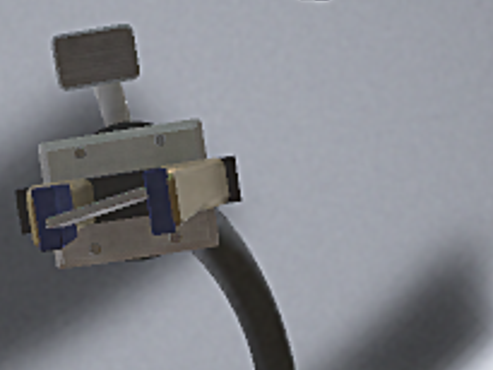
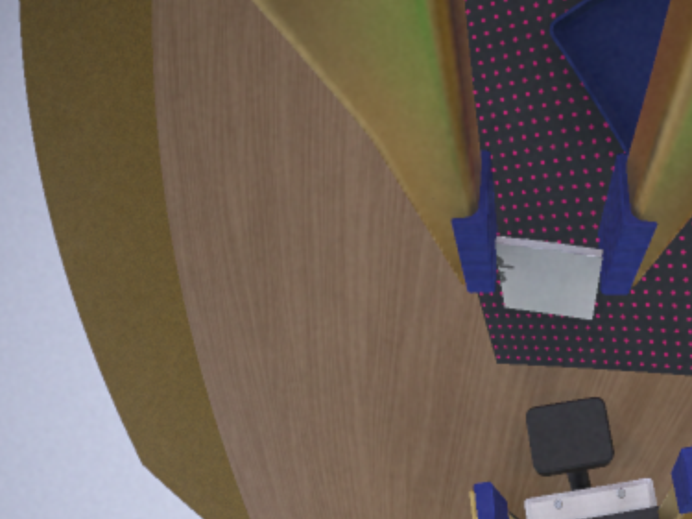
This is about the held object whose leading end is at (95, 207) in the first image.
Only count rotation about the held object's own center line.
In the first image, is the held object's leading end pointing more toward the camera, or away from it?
Toward

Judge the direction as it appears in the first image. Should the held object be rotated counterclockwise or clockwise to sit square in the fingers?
Clockwise

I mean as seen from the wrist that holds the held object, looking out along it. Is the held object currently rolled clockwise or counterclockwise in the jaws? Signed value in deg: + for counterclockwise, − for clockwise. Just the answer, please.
-9.8

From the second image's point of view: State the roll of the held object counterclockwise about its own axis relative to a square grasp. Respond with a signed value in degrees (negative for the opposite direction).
-9.8
